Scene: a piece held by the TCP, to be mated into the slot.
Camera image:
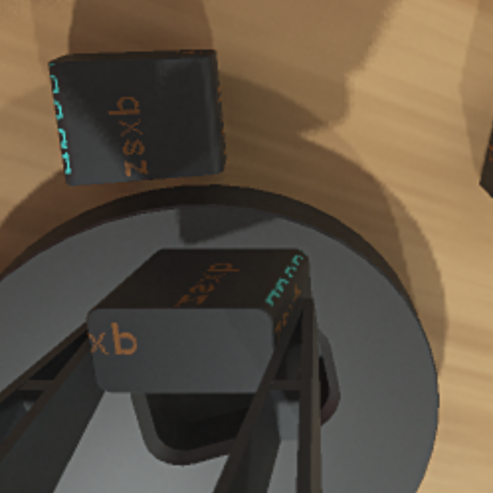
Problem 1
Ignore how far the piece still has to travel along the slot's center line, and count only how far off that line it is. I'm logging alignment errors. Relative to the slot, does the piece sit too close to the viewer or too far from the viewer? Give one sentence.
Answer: It sits too close to the viewer.
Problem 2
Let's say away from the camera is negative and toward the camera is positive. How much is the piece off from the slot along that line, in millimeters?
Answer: +28.6 mm
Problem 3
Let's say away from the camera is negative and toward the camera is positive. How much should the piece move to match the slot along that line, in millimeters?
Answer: -28.6 mm
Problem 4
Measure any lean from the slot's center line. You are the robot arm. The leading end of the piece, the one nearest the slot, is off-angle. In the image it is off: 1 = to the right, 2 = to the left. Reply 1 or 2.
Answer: 1
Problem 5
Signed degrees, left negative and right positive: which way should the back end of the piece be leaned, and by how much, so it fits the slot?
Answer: +16°
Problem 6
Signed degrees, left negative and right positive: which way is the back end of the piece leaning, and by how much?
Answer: -16°
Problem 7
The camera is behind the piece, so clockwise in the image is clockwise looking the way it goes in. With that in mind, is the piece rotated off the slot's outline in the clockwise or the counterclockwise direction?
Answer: It's rotated off in the clockwise direction.
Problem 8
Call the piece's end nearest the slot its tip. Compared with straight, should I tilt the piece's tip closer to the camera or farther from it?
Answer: Farther from the camera.
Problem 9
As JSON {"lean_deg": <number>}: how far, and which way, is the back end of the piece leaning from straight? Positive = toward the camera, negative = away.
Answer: {"lean_deg": -4}
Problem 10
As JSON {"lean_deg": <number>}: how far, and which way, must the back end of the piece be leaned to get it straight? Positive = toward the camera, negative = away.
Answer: {"lean_deg": 4}
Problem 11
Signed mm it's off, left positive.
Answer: 2.7 mm
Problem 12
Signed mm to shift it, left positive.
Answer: -2.7 mm
